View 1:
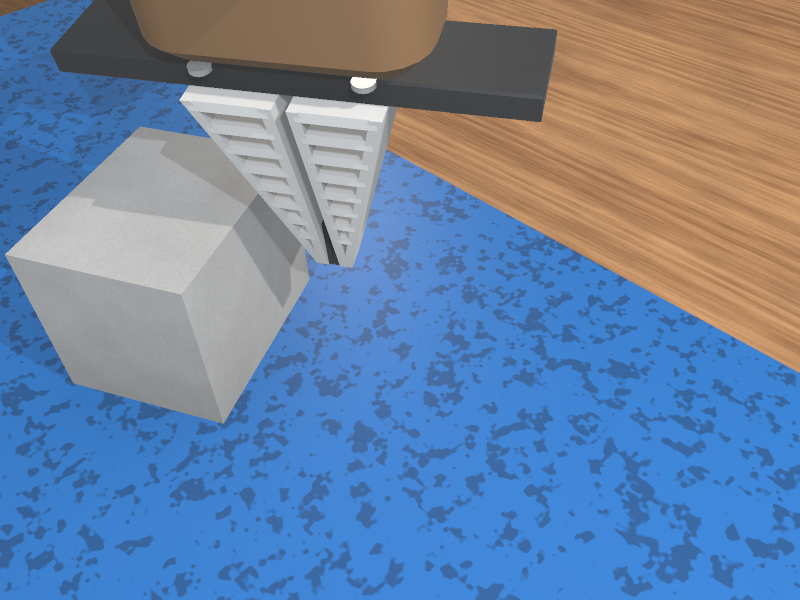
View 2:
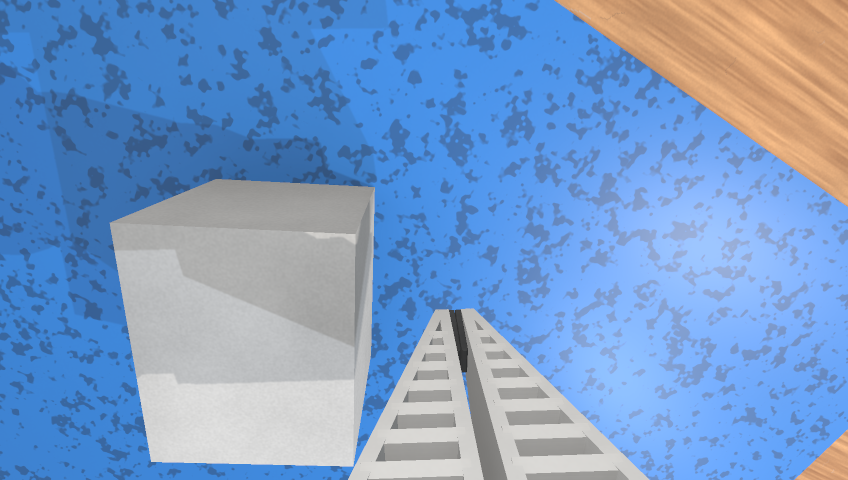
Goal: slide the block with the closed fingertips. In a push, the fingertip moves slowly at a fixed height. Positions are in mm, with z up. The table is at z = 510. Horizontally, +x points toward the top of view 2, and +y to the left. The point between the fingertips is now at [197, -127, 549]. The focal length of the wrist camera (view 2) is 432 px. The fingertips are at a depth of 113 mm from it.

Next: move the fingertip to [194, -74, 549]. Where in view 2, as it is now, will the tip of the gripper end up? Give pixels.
[251, 331]

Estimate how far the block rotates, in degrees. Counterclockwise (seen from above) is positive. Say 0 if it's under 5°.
0
